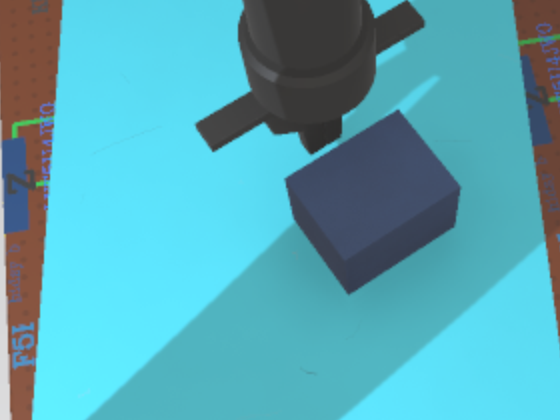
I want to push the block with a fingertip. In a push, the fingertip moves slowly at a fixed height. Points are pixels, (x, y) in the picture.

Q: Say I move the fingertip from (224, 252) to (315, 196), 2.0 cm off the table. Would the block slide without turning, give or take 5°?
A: No.
